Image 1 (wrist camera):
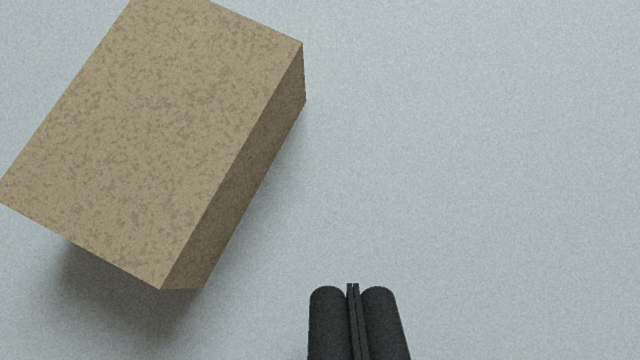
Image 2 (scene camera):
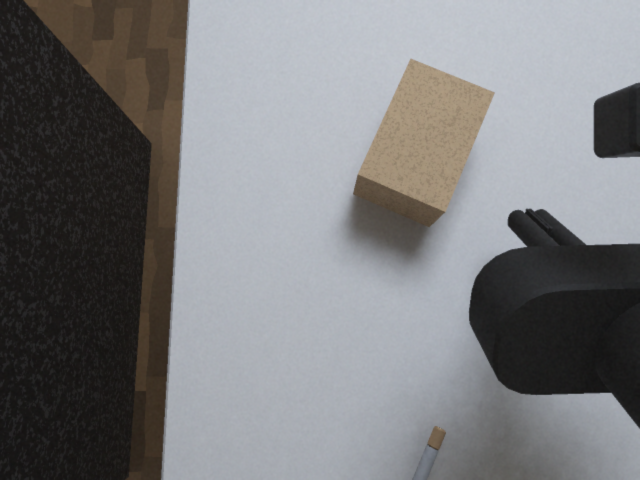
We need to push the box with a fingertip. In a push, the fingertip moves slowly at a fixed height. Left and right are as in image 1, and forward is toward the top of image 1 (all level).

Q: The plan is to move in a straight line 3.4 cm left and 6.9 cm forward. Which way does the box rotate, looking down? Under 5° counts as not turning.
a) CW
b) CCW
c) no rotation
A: b
